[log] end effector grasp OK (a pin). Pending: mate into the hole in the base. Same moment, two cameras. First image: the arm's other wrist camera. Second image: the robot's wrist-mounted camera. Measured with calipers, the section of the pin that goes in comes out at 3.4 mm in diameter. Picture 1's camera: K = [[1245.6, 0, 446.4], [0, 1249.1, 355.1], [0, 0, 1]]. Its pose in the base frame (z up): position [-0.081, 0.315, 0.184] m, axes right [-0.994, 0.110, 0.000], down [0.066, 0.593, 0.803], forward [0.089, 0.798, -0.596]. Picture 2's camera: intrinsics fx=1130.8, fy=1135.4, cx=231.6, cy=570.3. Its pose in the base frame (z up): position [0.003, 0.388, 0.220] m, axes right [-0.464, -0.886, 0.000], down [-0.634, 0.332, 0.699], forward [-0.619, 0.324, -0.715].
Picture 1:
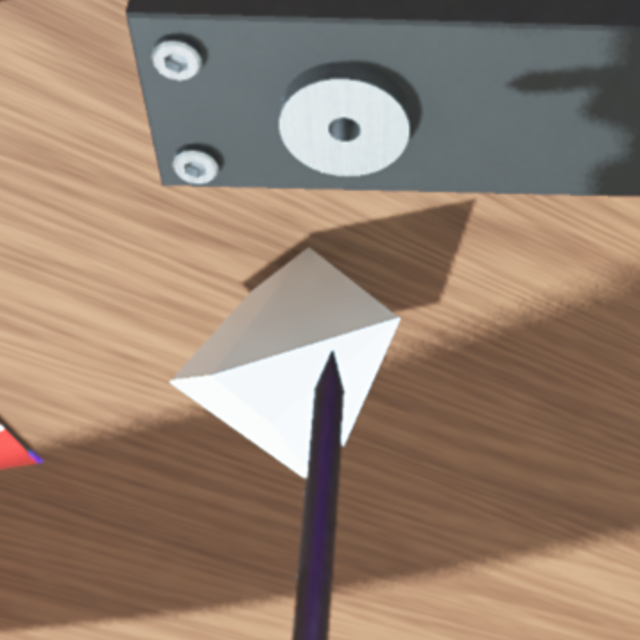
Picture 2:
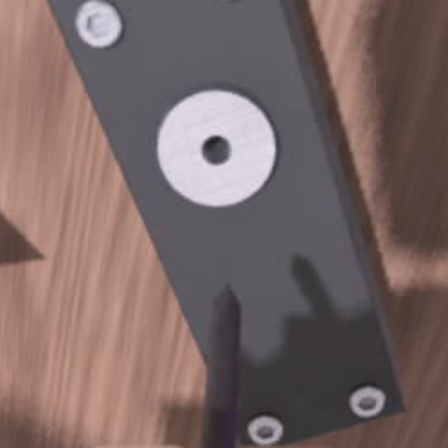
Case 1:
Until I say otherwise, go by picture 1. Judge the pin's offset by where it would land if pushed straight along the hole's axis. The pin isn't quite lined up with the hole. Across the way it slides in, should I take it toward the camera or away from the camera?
away

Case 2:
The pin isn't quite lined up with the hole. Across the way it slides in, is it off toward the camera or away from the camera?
toward

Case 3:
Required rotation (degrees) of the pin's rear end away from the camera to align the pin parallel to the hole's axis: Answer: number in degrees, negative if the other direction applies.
-1
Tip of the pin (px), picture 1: (332, 350)
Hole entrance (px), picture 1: (344, 129)
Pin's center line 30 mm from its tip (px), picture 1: (312, 611)
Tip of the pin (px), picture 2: (227, 285)
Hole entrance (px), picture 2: (216, 150)
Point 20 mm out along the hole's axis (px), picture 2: (214, 219)
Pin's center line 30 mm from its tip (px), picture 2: (218, 446)
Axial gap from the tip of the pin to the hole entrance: 35.8 mm
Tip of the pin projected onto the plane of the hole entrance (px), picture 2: (228, 150)
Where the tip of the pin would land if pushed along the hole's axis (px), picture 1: (348, 120)

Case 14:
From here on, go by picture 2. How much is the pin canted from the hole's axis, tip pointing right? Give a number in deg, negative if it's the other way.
1
